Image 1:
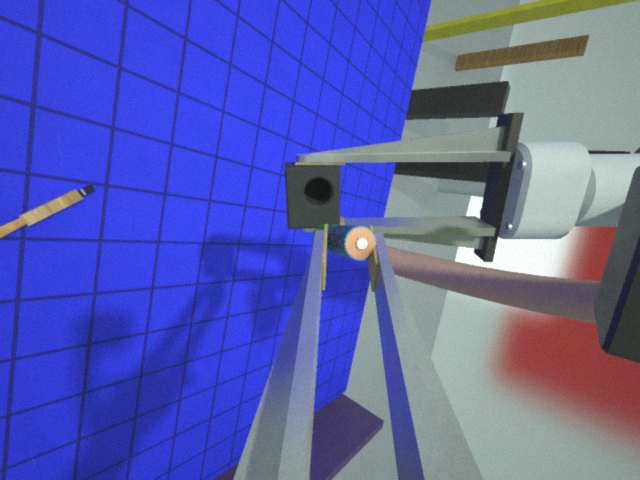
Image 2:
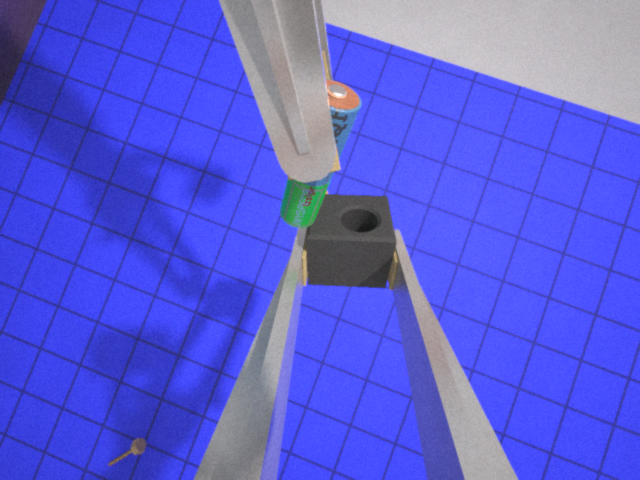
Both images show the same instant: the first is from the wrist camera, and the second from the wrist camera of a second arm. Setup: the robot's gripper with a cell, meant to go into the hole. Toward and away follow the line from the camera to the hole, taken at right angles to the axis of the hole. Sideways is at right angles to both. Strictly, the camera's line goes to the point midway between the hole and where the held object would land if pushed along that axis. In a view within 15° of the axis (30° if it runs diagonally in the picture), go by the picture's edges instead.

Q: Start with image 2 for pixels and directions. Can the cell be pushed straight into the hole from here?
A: No. Tilt the cell's rear end 16° left and 11° away from the camera, pivoting on its tip. Move the cell 24.7 mm right and 2.4 mm away from the camera. Then slide it straight in.
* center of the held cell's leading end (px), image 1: [324, 236]
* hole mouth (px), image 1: [318, 192]
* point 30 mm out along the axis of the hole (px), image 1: [325, 205]
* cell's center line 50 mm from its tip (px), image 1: [360, 243]
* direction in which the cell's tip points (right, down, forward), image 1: [-0.28, -0.06, 0.96]
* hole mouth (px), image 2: [359, 218]
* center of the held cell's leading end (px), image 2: [297, 214]
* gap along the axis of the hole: 3.1 mm
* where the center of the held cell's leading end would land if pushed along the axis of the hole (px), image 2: [298, 220]
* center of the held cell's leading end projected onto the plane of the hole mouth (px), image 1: [323, 234]
